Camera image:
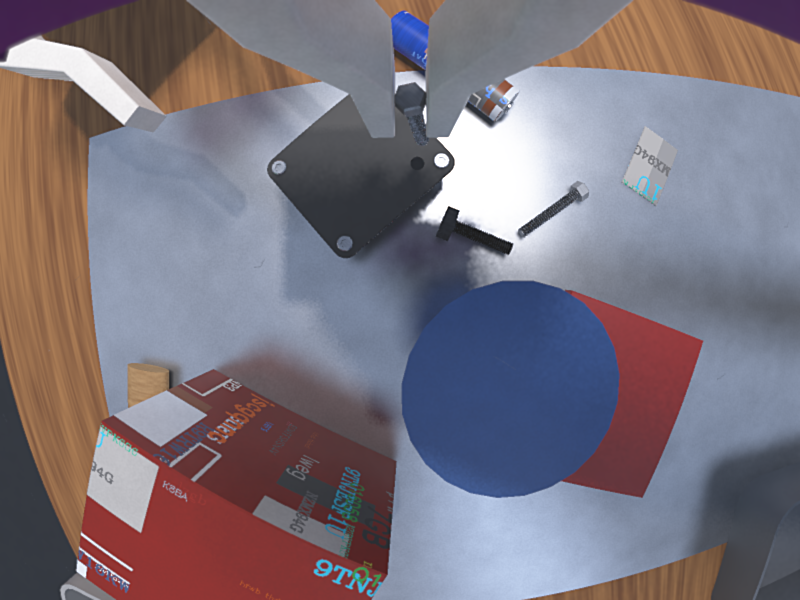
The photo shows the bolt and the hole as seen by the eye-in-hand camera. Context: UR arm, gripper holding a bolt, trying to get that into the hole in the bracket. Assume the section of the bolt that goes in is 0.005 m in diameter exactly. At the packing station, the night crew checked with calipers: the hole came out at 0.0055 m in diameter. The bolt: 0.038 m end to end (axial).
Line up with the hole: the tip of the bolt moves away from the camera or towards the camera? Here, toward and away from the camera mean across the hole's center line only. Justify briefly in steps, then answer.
Lower end at [422, 139], hole at [417, 163]
Gap along the axis ≈ 24.6 mm
Pushed straight in, it lands at [420, 158]
Its miss has a component of 5.1 px away from the camera
Scale that way ≈ 2.43 px/mm
Offset = 5.1 / 2.43 = 2.1 mm
Final answer: Towards

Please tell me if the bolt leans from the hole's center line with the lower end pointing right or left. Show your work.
Lower end at [422, 139]
30 mm back along its center line: [412, 106]
If it were straight, that would be at [424, 106]
The difference has a component of 12.1 px left
At about 3.67 px/mm, that's 12.1 / 3.67 = 3.3 mm
Its tail end leans asin(3.3 / 30) = 6° that way, so its lower end points right
Final answer: Right

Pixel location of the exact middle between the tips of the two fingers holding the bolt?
[410, 103]

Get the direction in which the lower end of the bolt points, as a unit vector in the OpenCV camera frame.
[0.13, -0.05, 0.99]
